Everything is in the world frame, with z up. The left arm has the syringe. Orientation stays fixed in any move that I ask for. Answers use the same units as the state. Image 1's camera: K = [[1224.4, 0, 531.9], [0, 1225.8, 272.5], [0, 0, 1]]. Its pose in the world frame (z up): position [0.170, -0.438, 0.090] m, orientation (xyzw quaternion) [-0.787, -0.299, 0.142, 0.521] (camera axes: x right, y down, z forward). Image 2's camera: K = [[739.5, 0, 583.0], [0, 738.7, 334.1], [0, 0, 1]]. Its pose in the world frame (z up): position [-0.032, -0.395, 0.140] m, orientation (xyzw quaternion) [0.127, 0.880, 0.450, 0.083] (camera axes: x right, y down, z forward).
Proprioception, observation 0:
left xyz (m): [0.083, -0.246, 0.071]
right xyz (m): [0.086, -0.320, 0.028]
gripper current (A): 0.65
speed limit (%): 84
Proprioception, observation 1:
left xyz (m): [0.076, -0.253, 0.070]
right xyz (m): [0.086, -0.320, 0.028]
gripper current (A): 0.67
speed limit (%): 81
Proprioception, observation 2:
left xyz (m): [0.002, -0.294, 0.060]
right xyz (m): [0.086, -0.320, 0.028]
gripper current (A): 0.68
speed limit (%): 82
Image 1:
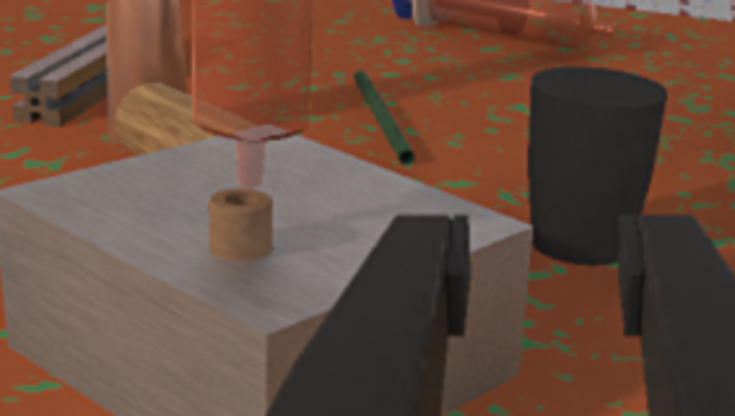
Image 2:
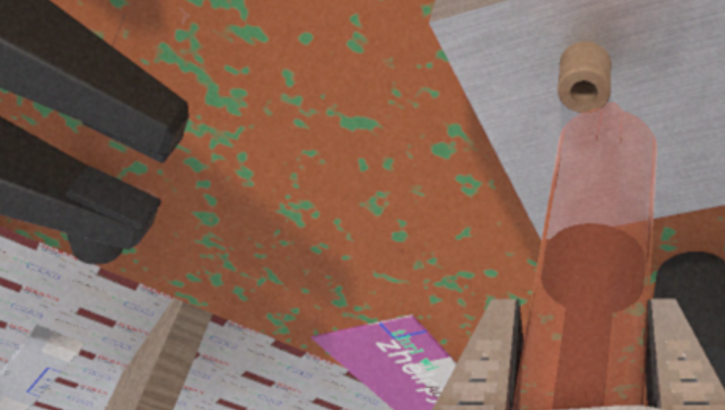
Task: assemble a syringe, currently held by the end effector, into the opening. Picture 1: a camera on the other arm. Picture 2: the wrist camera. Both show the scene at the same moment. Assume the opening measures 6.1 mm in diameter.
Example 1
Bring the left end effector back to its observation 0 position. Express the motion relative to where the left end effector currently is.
[0.081, 0.048, 0.011]
